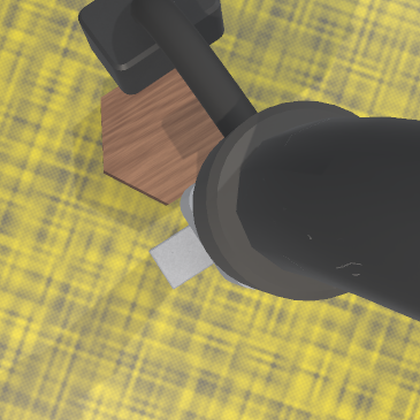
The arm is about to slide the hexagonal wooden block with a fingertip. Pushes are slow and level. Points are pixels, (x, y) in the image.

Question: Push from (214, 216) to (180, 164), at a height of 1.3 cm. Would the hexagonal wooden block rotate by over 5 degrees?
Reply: No
